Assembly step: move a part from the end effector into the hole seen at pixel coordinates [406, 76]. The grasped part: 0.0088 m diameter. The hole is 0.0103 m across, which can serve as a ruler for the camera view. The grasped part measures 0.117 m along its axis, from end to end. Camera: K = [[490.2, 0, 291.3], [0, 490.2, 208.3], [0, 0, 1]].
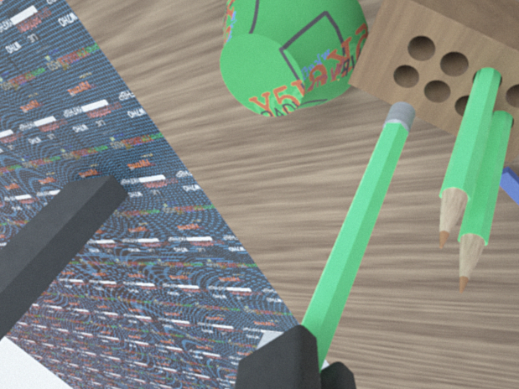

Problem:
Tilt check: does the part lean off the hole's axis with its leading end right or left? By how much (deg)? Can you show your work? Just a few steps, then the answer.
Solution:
Leading end at (403, 110)
50 mm back along its center line: (361, 216)
If it were straight, that would be at (358, 212)
The difference has a component of 4.7 px right
At about 3.6 px/mm, that's 4.7 / 3.6 = 1.3 mm
Its back end leans asin(1.3 / 50) = 1° that way, so its leading end points left
=> Left, 1 degree
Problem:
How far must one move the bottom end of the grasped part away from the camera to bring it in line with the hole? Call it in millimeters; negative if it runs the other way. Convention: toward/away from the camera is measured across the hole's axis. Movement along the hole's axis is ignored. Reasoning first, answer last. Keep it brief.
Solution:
Leading end at (403, 110), hole at (406, 76)
Gap along the axis ≈ 30.8 mm
Pushed straight in, it lands at (423, 64)
Its miss has a component of 17.7 px toward the camera
Scale that way ≈ 2.32 px/mm
Offset = 17.7 / 2.32 = 7.6 mm
=> 7.6
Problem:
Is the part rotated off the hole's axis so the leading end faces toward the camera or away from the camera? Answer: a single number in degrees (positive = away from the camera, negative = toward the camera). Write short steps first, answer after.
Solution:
Leading end at (403, 110)
50 mm back along its center line: (361, 216)
If it were straight, that would be at (358, 212)
The difference has a component of 2.5 px away from the camera
At about 2.32 px/mm, that's 2.5 / 2.32 = 1.1 mm
Its back end leans asin(1.1 / 50) = 1° that way, so its leading end points toward the camera
=> -1
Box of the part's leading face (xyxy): [393, 102, 413, 118]
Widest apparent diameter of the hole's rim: 26 px
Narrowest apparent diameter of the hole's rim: 23 px
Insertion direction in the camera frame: [0.39, -0.69, 0.61]
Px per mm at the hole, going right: 2.6
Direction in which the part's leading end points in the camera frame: [0.37, -0.71, 0.59]
